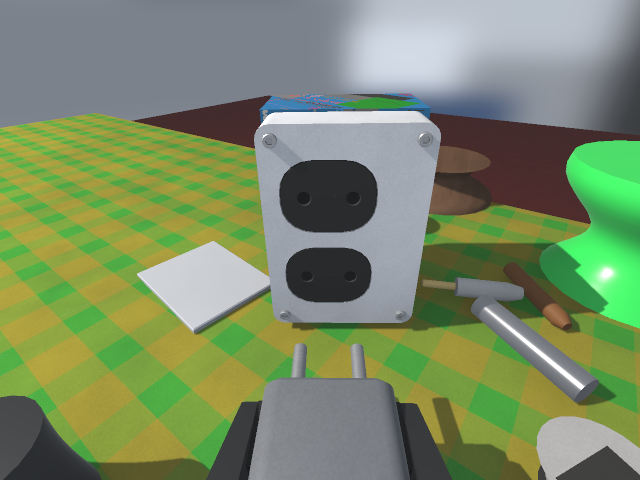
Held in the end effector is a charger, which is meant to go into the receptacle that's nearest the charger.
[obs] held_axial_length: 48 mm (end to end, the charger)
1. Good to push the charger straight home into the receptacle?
Yes. It's lined up and straight, so push it straight in.

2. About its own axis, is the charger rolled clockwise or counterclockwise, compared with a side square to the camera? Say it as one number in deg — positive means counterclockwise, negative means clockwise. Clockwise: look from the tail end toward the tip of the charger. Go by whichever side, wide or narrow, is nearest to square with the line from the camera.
0
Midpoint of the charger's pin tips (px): [328, 346]
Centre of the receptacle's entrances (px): [328, 276]
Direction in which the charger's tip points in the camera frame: [0.02, -0.51, 0.86]
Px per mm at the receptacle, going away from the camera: 1.8

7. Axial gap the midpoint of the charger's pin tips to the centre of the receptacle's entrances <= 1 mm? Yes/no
No
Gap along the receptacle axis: 39.6 mm
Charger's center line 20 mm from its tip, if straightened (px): [328, 400]
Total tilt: 0 degrees
